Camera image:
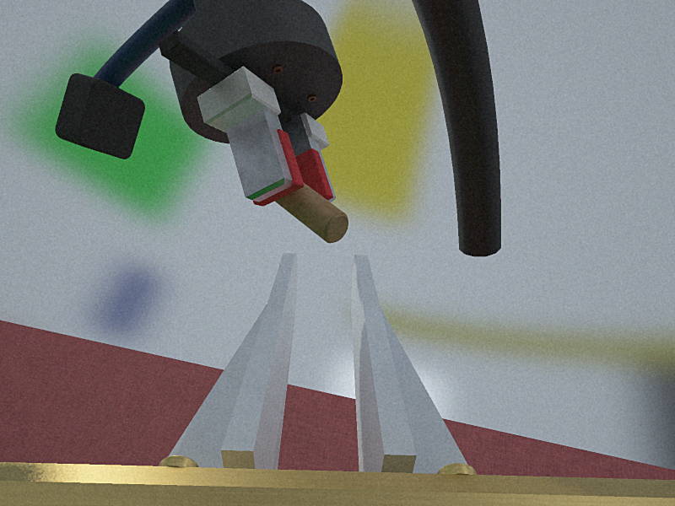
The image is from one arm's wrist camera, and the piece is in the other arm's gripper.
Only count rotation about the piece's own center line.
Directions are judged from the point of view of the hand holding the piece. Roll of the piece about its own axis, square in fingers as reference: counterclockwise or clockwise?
Counterclockwise

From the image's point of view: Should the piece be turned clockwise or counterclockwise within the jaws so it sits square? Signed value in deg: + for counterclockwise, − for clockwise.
+16

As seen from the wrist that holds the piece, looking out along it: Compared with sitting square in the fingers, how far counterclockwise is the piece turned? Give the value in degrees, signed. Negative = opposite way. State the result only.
+16

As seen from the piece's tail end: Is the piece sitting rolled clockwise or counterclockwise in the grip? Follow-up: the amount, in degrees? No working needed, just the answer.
Counterclockwise, 16°
